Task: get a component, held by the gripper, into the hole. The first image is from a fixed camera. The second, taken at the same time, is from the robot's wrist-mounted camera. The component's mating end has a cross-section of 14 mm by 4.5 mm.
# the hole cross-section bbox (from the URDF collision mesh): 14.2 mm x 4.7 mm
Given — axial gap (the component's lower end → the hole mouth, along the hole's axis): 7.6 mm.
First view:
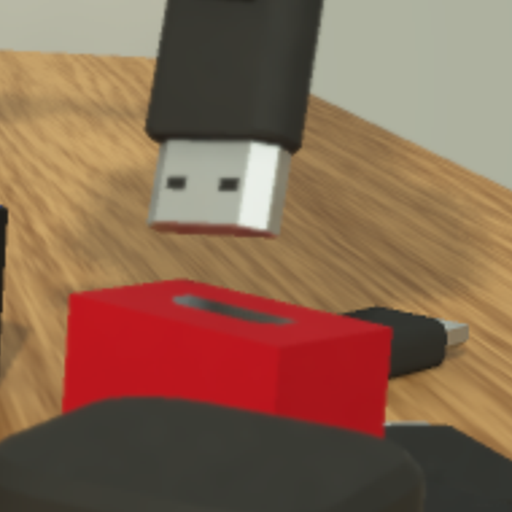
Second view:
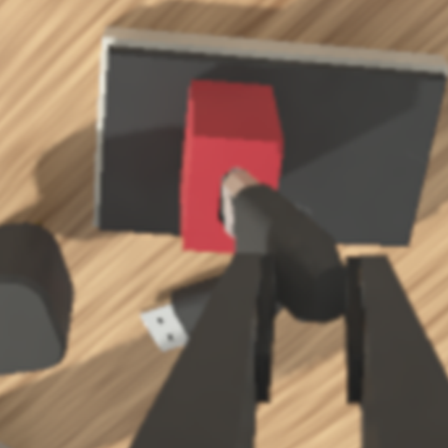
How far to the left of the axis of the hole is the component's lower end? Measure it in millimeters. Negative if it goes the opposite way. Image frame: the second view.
-0.5
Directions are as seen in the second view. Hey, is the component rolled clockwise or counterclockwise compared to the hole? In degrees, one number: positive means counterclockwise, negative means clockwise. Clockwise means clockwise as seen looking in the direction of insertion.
8
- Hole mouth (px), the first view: [228, 310]
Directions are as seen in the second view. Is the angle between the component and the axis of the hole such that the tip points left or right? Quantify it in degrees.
21° left
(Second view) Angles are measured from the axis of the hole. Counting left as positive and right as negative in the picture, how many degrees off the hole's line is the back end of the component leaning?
-21°
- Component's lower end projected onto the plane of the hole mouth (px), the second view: [232, 184]
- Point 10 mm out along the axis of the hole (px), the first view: [235, 211]
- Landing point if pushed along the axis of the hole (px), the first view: [201, 304]
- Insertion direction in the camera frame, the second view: [-0.13, -0.37, 0.92]
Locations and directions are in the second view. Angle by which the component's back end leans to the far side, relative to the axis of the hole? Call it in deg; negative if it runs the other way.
-6
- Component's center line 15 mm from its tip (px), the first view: [230, 88]
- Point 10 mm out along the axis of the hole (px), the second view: [234, 226]
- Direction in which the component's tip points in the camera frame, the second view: [-0.47, -0.23, 0.85]
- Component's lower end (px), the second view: [234, 204]
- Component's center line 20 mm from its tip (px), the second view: [280, 247]
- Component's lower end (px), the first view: [206, 230]
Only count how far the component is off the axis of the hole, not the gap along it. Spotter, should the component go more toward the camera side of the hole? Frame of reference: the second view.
No
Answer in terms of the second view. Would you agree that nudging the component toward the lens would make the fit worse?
Yes
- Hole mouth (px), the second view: [231, 198]
